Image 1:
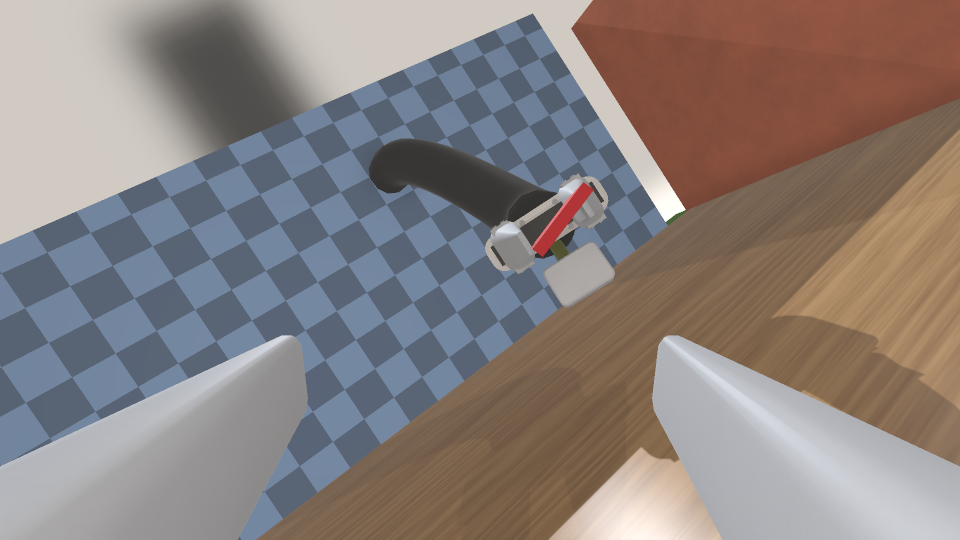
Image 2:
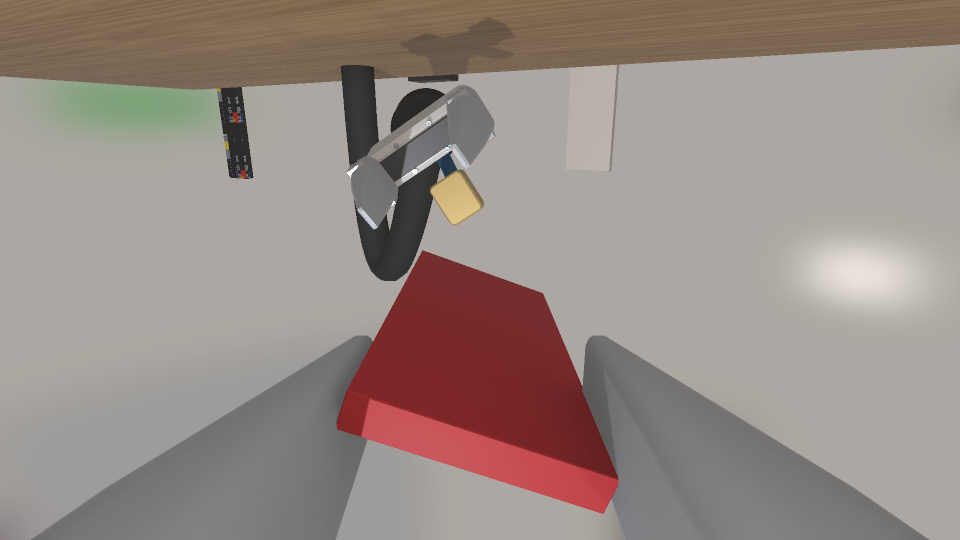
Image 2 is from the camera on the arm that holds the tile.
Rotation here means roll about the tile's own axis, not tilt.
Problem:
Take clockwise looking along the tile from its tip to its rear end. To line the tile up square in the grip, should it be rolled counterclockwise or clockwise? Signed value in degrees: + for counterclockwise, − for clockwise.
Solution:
-20
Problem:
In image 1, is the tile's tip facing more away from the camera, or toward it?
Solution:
toward
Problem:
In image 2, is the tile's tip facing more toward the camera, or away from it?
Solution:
away
